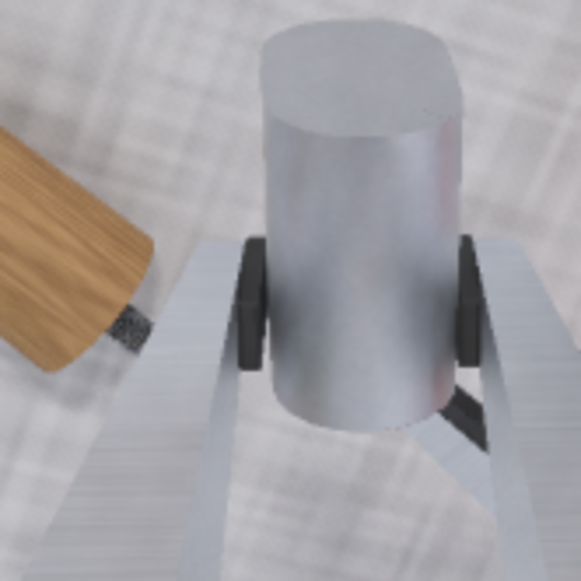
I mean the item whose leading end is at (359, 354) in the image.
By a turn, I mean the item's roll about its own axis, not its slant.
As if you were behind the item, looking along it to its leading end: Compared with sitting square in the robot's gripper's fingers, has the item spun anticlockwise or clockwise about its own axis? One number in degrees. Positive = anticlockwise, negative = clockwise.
+4.7
